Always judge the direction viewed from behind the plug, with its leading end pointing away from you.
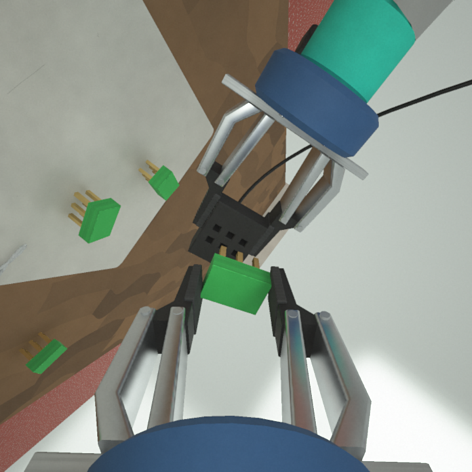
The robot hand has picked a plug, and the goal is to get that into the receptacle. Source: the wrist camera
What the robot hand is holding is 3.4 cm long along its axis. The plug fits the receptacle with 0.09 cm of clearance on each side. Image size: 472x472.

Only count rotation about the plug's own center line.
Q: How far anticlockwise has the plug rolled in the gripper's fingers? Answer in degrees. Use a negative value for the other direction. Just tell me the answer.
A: -21
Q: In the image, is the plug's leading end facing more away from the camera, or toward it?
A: Away
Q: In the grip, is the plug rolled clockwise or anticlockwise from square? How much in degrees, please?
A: Clockwise, 21°
